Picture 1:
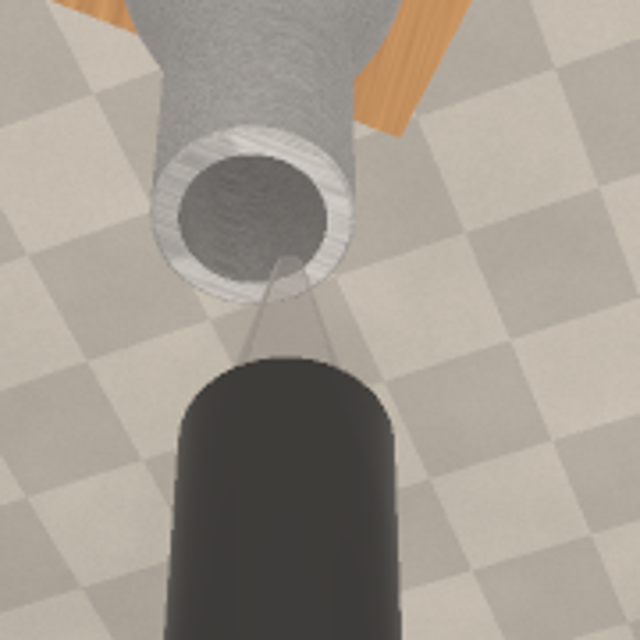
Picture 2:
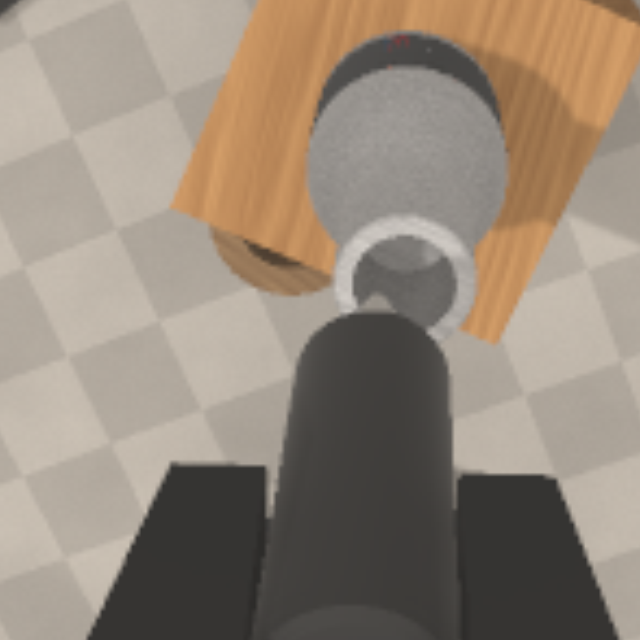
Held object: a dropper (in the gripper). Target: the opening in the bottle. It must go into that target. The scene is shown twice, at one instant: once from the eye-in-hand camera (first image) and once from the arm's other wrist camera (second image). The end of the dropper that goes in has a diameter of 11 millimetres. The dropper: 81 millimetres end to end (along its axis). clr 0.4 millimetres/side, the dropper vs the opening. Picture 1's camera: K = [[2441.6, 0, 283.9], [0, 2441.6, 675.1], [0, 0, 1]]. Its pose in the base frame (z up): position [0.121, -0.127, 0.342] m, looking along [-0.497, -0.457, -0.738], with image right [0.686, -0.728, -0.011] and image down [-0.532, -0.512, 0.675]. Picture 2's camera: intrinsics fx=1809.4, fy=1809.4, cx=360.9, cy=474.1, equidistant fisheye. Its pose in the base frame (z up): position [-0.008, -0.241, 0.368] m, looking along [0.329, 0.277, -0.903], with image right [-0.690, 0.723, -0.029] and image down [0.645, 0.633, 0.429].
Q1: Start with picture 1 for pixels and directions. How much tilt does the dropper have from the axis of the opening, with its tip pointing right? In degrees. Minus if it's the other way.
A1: 0
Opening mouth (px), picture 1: (252, 220)
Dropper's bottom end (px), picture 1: (289, 267)
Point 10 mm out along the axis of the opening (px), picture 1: (250, 290)
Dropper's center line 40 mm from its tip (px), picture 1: (283, 604)
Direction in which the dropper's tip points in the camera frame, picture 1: [0.01, -0.67, 0.74]
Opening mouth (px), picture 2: (404, 285)
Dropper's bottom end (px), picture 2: (377, 303)
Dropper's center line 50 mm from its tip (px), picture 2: (364, 506)
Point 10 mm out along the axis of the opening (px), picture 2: (404, 316)
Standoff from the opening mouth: 6.5 mm
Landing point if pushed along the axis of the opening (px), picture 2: (378, 283)
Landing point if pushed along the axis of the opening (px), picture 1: (290, 221)
